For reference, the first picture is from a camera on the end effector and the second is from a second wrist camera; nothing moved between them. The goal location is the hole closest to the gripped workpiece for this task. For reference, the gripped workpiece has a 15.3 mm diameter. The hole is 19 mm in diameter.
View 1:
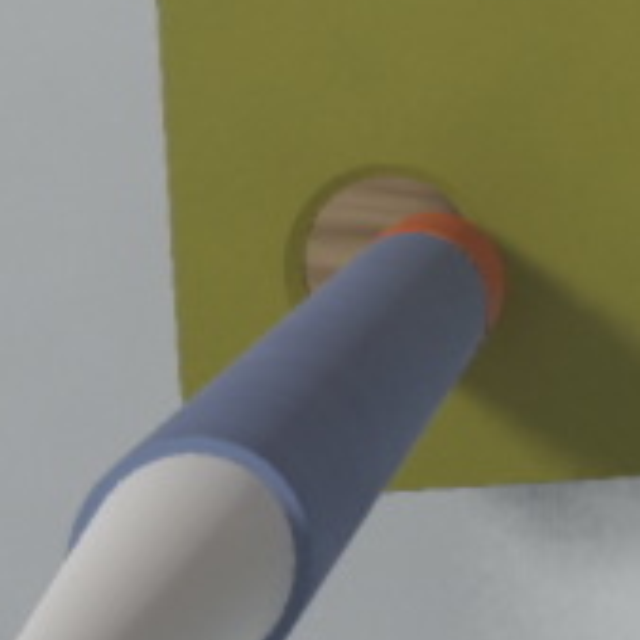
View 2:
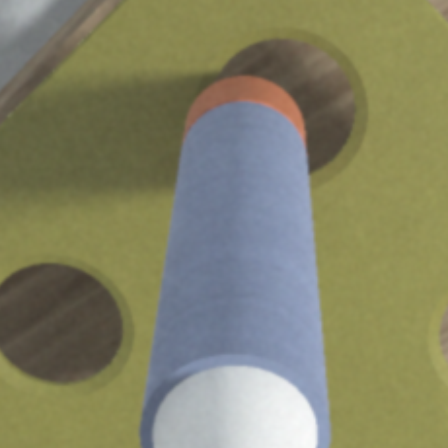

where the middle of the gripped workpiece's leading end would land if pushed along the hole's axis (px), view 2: [245, 128]
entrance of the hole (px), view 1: [387, 267]
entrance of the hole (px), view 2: [282, 112]
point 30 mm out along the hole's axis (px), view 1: [303, 378]
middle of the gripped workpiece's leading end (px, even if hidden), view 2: [244, 130]
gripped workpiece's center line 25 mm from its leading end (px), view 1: [374, 351]
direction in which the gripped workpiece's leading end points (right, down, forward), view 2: [-0.05, -0.45, 0.89]
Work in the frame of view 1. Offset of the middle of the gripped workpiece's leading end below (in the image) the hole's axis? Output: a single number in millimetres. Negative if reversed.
1
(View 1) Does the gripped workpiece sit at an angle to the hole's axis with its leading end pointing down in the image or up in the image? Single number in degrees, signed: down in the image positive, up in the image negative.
5
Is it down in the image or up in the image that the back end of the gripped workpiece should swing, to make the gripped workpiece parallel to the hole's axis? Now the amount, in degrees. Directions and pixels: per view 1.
5° down
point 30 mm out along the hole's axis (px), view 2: [270, 189]
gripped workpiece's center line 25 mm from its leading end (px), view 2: [242, 208]
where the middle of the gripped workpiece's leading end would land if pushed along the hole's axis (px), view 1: [435, 281]
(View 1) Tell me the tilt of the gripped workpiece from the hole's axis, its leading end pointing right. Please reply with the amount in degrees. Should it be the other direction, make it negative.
0
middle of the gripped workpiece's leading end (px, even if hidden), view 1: [433, 283]
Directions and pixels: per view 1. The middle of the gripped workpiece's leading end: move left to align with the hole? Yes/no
yes
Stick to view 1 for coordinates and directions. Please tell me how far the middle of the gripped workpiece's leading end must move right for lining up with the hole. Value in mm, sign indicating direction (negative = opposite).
-5
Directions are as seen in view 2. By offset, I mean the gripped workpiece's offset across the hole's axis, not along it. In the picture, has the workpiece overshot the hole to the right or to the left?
It has overshot to the left.
